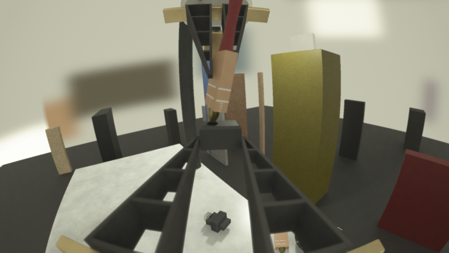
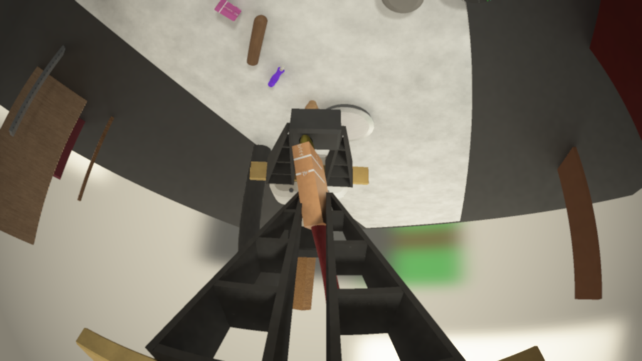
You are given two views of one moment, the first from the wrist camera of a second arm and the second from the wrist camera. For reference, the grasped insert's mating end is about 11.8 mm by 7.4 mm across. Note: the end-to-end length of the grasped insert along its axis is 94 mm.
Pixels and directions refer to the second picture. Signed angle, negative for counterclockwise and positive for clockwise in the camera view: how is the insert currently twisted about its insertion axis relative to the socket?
-16°

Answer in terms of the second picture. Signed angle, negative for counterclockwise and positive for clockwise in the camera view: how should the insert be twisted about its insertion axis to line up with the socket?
16°

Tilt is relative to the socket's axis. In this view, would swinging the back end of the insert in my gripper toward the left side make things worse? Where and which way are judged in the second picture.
No

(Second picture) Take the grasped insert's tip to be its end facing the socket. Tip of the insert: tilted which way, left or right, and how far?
11° to the left

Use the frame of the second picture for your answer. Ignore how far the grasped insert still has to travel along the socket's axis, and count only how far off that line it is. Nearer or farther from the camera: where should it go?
farther

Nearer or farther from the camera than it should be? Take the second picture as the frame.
nearer

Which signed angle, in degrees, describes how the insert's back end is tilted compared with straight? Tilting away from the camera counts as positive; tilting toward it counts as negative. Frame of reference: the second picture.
+2°

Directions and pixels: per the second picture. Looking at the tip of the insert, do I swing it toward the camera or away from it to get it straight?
Away

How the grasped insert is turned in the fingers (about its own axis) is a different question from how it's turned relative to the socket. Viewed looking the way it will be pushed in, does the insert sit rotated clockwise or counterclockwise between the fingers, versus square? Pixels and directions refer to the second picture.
counterclockwise
